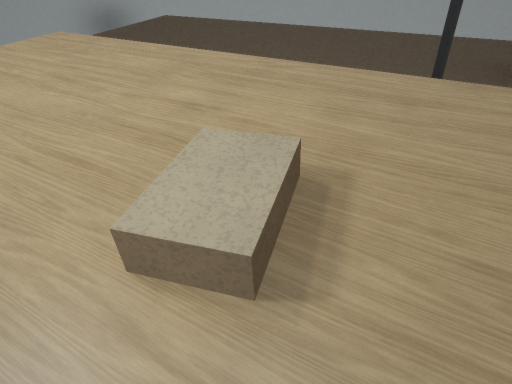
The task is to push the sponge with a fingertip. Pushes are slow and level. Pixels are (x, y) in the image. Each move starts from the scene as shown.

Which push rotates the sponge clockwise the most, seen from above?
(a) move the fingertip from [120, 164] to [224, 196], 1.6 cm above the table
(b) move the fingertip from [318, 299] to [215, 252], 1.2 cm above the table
(b)

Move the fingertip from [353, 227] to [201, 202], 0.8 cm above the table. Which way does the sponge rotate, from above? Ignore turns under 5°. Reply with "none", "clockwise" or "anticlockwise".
none

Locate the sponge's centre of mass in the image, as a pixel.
[223, 197]
